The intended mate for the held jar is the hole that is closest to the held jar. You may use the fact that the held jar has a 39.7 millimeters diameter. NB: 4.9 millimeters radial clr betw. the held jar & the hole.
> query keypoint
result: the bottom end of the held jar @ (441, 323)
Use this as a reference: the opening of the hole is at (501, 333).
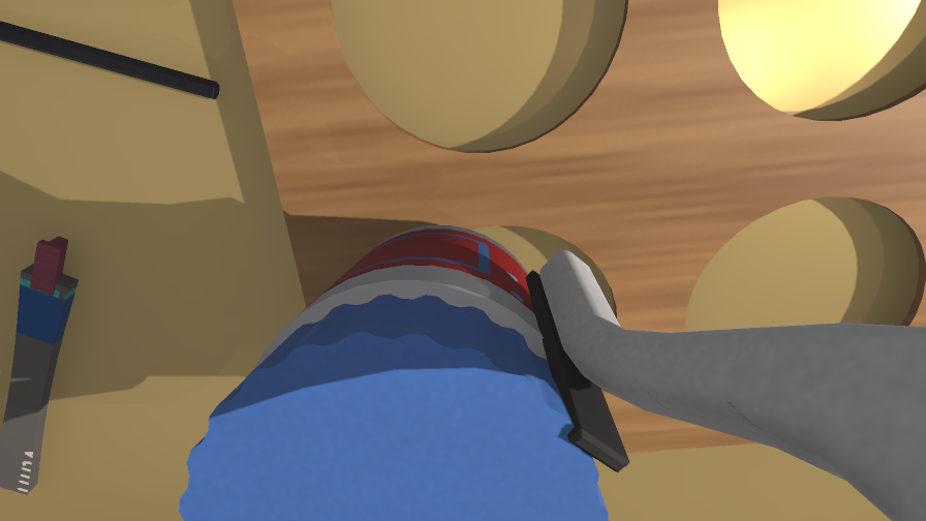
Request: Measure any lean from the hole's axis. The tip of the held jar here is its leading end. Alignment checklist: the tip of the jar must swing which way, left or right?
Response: left
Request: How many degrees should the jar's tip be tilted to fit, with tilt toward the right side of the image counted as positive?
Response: -1.9°
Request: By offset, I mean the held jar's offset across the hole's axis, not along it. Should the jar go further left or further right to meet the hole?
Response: right
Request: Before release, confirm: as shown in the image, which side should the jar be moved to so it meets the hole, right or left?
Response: Right
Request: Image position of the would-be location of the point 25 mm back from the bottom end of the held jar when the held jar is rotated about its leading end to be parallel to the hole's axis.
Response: (437, 407)
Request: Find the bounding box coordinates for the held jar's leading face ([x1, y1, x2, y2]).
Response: [351, 234, 531, 406]
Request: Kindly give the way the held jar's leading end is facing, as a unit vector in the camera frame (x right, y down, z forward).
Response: [0.03, -0.20, 0.98]
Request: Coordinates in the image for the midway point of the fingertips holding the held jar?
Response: (445, 387)
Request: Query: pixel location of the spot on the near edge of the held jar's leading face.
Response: (436, 234)
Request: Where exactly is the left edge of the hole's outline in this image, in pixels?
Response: (387, 339)
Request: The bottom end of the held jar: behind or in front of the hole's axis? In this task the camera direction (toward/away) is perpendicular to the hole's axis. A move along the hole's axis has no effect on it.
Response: In front
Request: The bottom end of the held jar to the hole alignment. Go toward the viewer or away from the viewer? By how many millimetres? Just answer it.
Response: Away, 7.5 mm
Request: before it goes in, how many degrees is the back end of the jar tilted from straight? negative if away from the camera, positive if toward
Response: +13.6°
